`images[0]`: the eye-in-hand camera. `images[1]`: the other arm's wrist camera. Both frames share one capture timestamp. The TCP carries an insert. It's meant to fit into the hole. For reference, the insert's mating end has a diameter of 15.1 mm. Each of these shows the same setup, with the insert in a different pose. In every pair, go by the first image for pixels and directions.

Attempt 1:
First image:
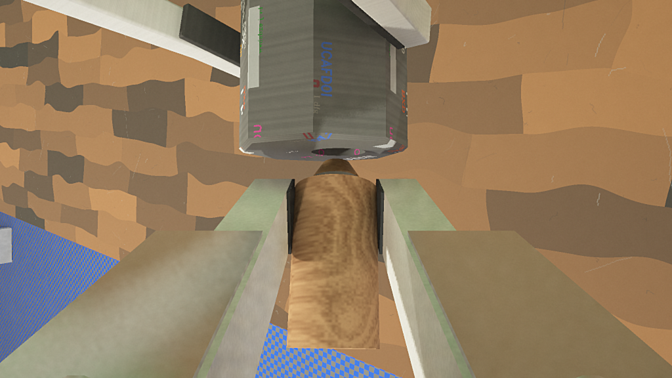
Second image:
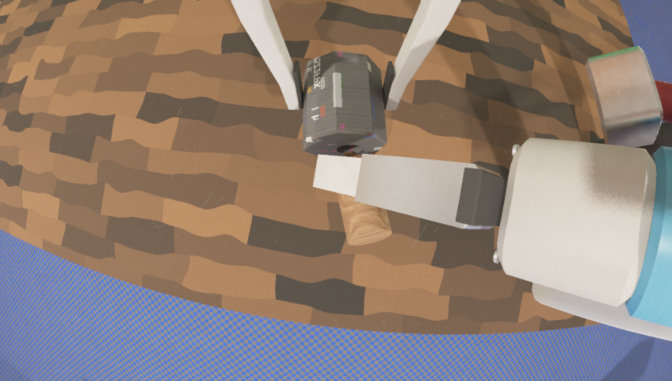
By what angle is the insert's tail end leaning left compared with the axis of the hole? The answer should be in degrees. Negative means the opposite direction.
+1
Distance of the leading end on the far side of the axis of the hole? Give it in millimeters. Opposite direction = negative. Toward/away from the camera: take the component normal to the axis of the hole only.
-0.1

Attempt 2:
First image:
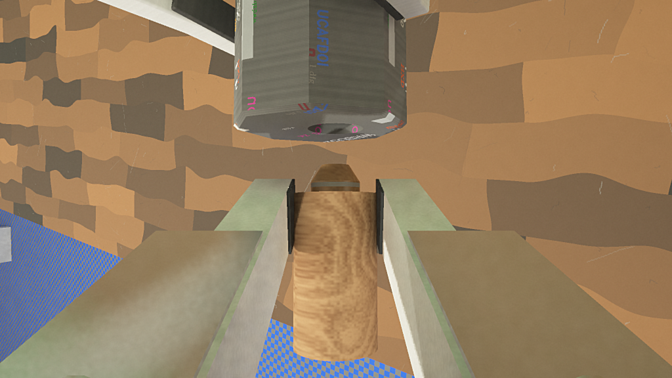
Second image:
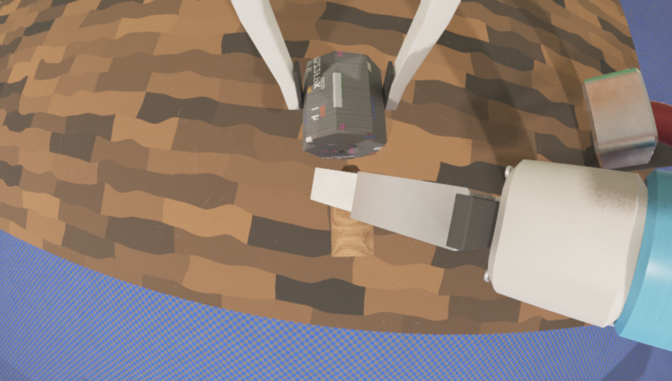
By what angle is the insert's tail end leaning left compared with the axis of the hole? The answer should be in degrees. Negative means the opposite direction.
0
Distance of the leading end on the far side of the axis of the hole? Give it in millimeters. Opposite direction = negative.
0.0

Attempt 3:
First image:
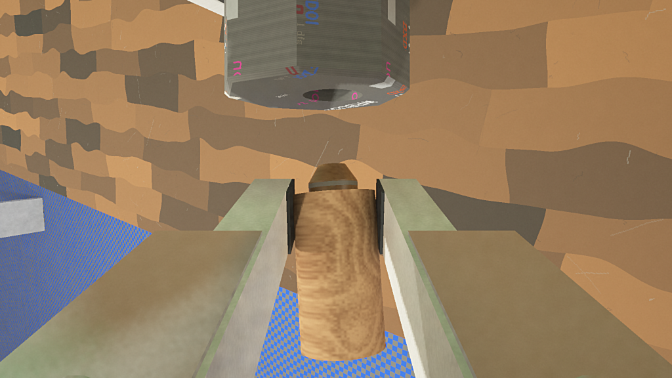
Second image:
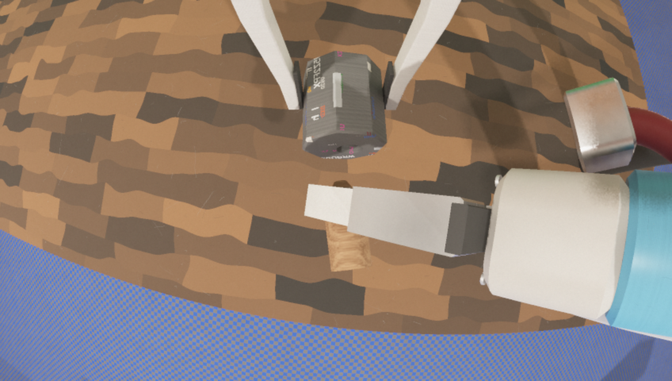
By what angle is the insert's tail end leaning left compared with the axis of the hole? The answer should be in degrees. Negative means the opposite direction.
-3
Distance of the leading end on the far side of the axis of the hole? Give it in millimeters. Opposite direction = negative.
+9.2
